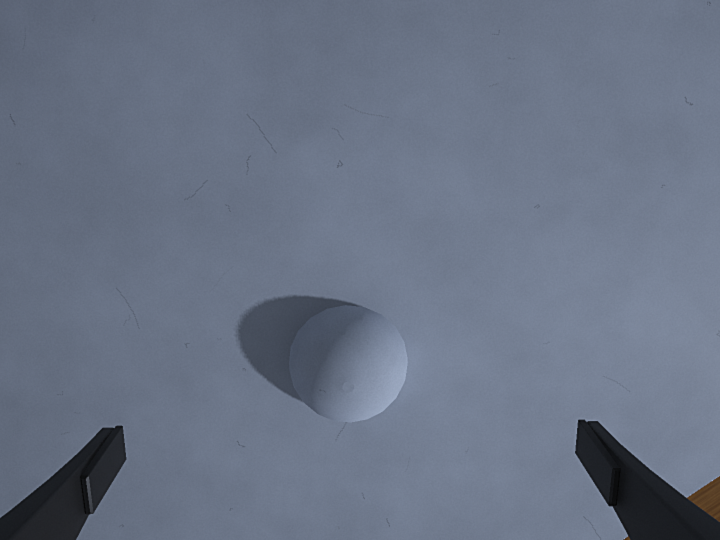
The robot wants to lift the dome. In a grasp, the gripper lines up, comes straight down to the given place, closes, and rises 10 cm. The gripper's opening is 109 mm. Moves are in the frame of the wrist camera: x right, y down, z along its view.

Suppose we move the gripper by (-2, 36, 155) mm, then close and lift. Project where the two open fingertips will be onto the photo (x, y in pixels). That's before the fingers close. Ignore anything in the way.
(238, 431) and (466, 428)

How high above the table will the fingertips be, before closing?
16 mm

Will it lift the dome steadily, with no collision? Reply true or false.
false
